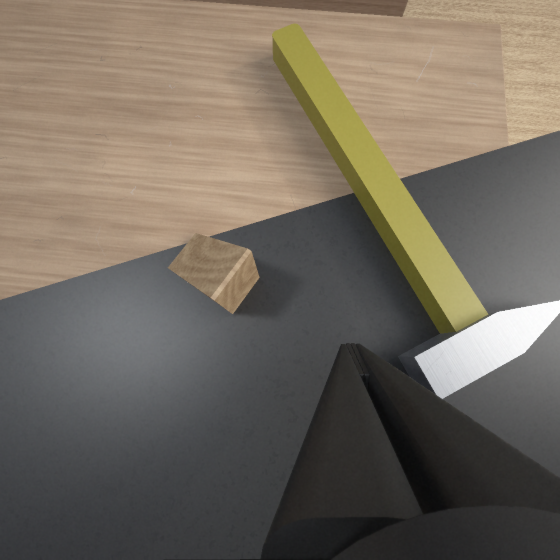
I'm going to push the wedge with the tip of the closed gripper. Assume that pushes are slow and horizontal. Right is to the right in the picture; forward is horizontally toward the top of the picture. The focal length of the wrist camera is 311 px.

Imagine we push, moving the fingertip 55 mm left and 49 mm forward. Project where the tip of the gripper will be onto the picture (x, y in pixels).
(223, 251)

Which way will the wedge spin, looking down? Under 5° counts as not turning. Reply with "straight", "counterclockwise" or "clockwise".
counterclockwise
